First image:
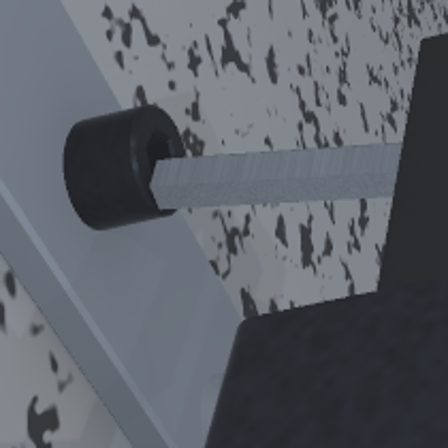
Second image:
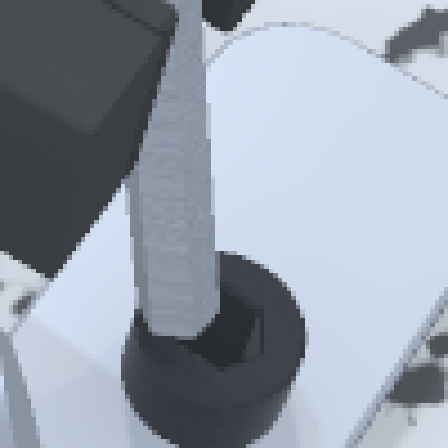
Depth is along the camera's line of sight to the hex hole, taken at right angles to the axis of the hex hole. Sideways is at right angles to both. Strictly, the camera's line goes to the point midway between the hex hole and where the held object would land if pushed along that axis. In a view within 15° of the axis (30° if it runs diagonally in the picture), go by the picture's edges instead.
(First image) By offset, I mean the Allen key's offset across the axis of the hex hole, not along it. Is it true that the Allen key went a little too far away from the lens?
No

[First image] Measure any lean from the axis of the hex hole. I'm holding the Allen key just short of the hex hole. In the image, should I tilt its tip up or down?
Down

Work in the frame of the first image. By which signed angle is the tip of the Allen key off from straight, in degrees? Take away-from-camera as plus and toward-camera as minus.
+9°

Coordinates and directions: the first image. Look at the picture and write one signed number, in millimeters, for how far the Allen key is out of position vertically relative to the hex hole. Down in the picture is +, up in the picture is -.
+2.7 mm

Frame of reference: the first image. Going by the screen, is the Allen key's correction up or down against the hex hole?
The correction is up on the screen.

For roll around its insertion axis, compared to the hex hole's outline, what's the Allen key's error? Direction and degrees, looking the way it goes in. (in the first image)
Counterclockwise 23°
